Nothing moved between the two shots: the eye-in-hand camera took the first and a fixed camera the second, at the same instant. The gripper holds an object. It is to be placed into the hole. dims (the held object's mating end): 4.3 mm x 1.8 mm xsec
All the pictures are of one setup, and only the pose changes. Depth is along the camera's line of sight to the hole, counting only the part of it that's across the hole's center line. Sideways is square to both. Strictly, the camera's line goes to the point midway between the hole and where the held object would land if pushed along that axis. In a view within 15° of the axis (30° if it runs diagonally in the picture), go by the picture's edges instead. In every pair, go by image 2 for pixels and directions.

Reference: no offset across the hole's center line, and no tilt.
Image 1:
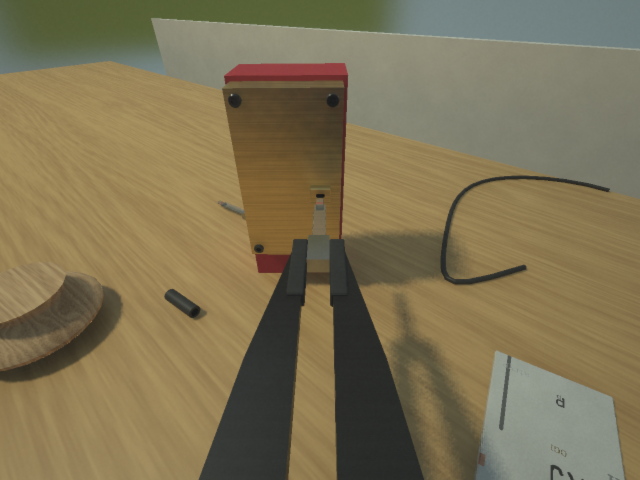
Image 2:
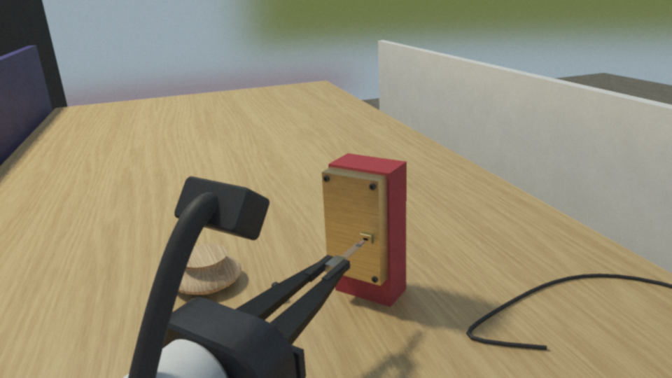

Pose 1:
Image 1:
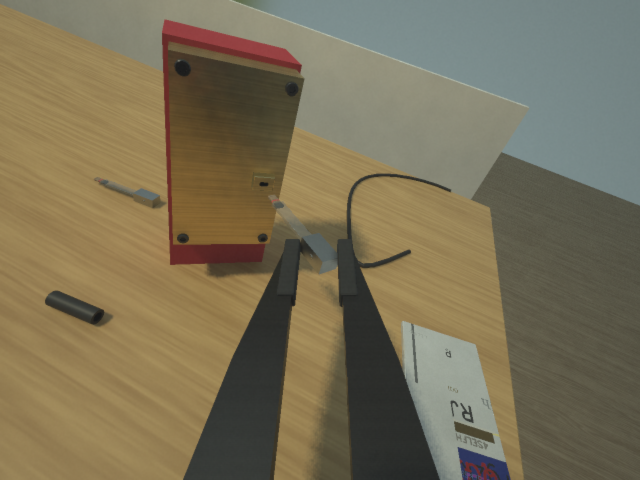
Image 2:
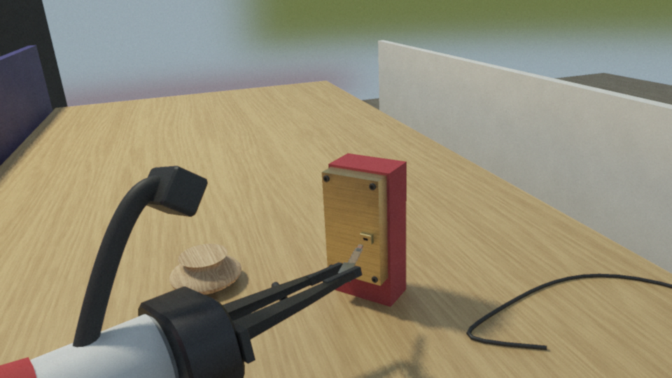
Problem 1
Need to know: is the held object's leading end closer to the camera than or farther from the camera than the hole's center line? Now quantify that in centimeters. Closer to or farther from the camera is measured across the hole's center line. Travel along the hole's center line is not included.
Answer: 0.13 cm closer

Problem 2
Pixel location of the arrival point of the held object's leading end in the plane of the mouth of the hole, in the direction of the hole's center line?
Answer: (367, 239)

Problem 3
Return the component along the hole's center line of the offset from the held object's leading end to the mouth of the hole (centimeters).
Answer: 1.19

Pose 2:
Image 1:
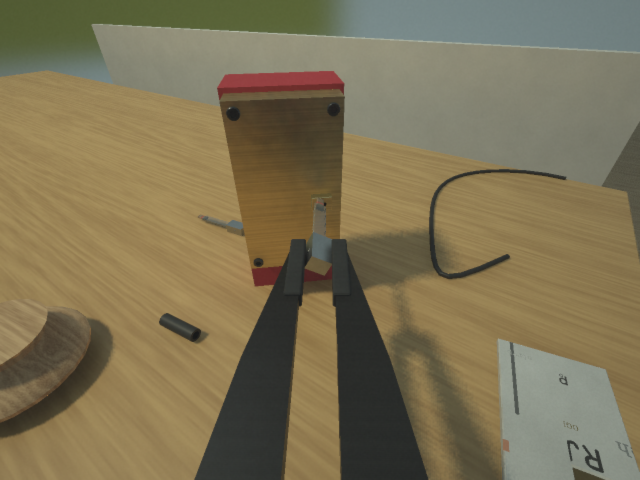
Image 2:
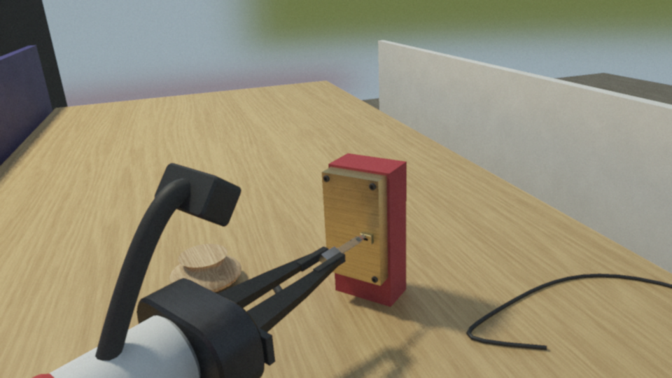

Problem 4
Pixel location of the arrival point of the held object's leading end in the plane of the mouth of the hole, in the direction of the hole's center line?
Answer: (364, 235)

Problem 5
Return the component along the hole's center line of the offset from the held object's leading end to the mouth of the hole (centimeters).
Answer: 0.04

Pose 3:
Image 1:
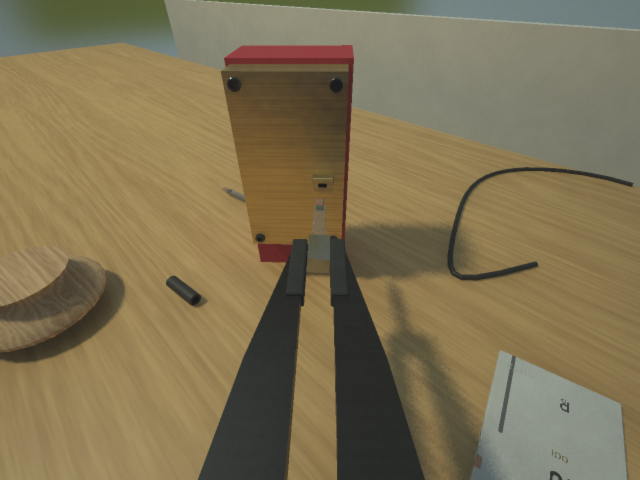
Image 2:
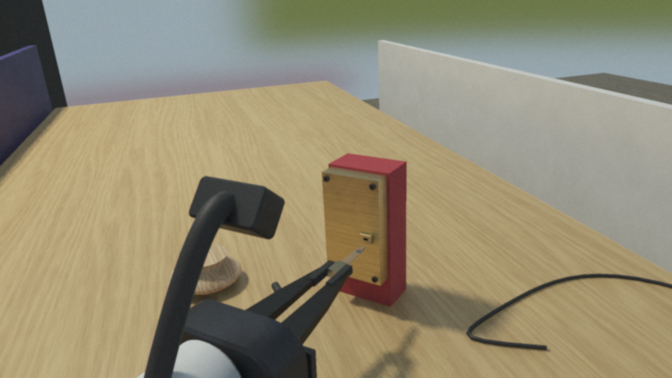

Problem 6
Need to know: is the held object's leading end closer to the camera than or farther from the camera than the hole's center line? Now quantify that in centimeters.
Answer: 0.63 cm farther

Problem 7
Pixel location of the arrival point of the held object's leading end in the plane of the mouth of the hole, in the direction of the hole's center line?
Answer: (364, 246)

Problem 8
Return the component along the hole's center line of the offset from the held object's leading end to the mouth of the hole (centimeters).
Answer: 0.30

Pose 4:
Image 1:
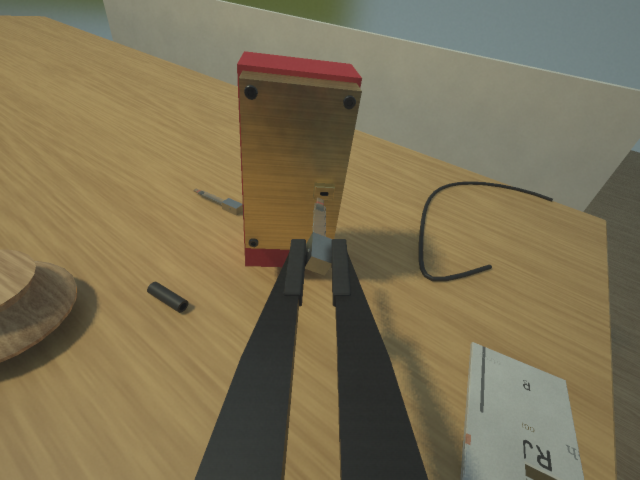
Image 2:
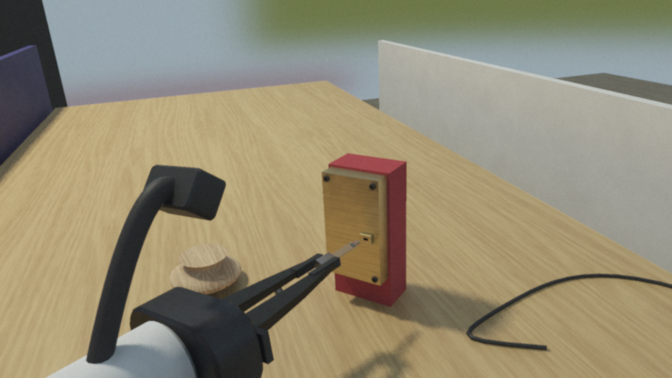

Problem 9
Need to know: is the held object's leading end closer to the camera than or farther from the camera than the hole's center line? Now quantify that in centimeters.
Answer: 0.19 cm farther

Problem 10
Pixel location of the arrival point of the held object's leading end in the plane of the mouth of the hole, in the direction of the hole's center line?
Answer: (362, 238)

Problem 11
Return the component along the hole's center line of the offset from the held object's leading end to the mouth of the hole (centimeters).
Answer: 0.76

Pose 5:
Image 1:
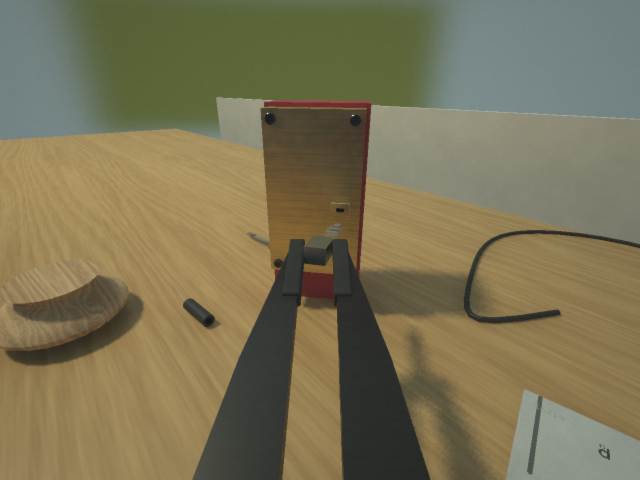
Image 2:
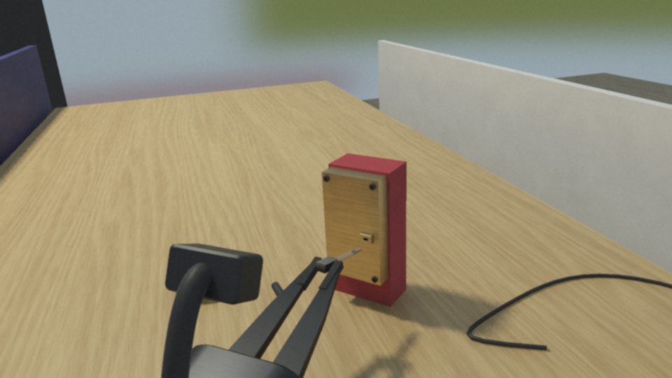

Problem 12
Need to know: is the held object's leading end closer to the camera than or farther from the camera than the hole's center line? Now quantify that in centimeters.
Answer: 0.37 cm farther

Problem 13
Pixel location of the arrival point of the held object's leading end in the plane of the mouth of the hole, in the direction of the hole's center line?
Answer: (365, 244)

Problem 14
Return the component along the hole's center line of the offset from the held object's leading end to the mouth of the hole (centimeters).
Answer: 1.08
